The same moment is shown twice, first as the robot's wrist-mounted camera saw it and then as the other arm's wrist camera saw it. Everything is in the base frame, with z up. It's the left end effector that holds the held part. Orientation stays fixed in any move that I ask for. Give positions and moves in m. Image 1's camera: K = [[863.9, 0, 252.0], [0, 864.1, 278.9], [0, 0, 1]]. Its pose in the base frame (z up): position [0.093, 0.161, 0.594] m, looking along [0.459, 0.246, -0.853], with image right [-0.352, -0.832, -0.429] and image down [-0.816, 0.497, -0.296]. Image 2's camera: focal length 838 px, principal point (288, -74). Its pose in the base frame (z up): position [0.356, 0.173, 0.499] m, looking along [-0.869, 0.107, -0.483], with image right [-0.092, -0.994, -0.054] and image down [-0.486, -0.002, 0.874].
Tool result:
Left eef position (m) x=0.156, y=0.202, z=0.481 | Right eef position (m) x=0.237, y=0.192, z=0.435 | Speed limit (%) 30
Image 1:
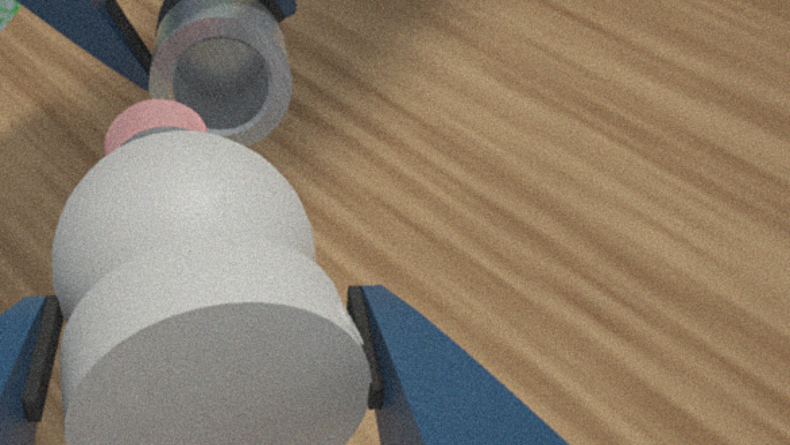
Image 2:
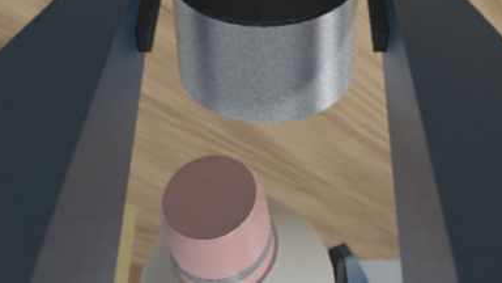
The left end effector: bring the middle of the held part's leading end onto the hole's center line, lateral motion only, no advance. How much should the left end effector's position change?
x=-0.004, y=-0.010, z=-0.006

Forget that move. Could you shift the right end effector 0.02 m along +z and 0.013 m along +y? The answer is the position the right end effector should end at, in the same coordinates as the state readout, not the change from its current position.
x=0.237, y=0.205, z=0.455

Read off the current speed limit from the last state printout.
30%
